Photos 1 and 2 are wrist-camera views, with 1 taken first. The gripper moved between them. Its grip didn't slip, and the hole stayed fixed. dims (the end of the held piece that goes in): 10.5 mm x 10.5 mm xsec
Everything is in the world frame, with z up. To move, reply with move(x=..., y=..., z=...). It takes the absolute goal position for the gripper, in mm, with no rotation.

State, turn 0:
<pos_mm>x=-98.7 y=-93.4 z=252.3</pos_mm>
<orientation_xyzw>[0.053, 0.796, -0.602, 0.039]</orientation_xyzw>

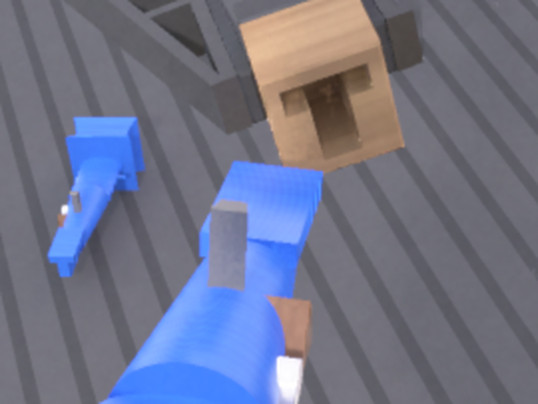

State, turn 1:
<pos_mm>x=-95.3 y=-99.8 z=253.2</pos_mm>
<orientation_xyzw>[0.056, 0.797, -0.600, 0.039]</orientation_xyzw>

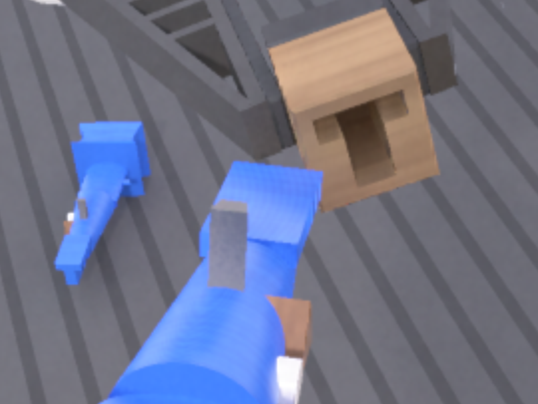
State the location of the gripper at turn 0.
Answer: x=-98.7 y=-93.4 z=252.3
